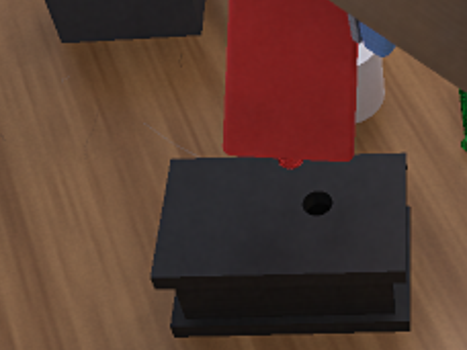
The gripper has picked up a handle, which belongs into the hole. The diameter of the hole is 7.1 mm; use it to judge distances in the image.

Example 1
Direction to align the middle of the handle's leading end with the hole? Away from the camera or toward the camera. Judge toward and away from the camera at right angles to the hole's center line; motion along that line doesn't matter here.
toward
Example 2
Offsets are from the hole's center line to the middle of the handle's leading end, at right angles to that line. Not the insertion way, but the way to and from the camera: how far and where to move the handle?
5.0 mm closer to the camera
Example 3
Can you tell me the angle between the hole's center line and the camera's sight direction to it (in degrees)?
35.8 degrees
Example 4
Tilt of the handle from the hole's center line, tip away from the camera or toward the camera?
away
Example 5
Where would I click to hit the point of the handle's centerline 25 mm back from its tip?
(292, 97)
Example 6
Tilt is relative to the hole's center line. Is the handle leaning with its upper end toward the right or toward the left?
Its upper end is leaning toward the right.
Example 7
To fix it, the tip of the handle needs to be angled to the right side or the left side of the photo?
It needs to be angled to the right side.
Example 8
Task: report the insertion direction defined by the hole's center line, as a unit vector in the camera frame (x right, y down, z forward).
[0.02, 0.65, 0.76]
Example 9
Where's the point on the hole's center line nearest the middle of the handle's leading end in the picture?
(311, 171)
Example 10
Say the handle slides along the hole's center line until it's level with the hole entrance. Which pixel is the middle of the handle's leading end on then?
(296, 190)
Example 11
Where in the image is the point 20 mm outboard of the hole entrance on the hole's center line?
(308, 151)
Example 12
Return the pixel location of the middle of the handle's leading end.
(290, 158)
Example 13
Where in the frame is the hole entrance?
(317, 203)
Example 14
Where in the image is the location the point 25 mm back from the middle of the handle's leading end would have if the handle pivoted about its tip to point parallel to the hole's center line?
(276, 87)
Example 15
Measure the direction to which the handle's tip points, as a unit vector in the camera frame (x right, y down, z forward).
[-0.13, 0.57, 0.81]
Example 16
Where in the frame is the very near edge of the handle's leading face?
(292, 169)
